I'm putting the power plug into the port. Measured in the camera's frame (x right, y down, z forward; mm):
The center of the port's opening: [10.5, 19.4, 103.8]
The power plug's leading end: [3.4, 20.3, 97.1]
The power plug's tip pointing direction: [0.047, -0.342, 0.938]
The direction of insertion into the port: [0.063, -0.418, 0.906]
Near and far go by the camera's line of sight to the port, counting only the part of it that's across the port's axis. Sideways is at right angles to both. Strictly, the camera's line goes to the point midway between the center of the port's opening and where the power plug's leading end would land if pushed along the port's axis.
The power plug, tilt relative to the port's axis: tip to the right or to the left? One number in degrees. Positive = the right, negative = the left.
-1
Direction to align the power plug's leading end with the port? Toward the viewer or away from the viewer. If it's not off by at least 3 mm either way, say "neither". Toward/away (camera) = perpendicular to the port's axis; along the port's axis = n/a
neither
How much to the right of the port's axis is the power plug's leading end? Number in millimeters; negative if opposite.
-6.7
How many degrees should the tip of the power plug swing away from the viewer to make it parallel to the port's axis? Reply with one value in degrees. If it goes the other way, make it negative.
-5
